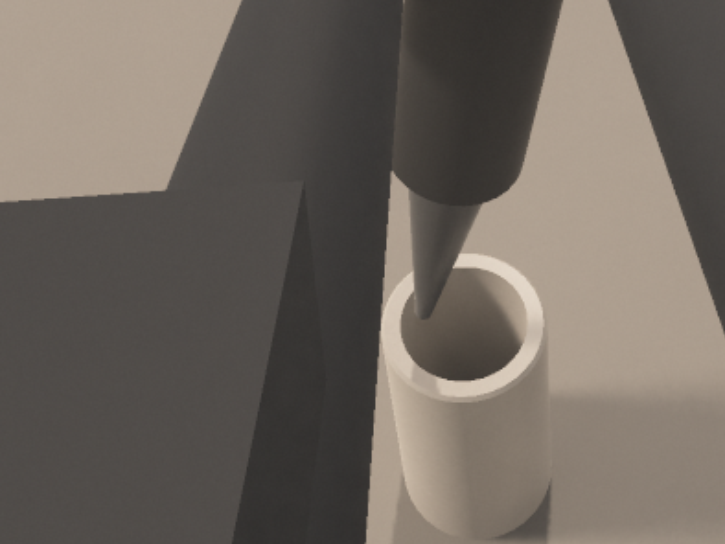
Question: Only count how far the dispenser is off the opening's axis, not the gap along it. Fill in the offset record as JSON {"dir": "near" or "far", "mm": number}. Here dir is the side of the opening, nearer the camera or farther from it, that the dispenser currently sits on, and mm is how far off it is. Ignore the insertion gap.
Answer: {"dir": "near", "mm": 0.6}
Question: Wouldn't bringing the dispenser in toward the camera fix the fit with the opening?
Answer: No
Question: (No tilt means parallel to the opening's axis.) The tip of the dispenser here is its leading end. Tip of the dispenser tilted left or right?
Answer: Left
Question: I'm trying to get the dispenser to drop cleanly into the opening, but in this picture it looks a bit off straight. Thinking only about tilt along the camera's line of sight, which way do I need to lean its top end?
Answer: Away from the camera
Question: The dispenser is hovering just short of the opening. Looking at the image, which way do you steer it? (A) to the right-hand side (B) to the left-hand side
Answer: A
